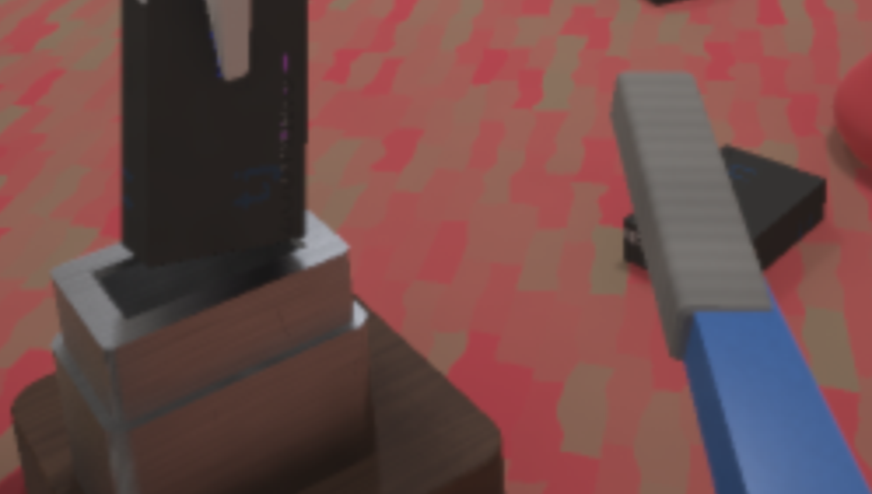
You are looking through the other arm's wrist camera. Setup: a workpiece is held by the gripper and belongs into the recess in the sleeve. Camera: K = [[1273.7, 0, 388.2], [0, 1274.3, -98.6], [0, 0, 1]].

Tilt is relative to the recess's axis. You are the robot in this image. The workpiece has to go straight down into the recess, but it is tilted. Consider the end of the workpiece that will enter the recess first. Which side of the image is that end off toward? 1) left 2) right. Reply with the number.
1

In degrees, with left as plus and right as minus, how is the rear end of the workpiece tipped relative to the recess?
-7°

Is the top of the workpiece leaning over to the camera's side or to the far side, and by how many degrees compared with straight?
To the far side, 12 degrees.

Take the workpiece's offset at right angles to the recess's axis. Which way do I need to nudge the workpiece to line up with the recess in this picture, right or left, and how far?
Left, 2.9 mm

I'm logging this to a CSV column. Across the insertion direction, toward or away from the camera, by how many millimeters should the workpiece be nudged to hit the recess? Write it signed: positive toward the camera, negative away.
-4.4

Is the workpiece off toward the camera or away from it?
toward

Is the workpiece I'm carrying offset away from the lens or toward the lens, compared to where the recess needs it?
It's offset toward the lens.
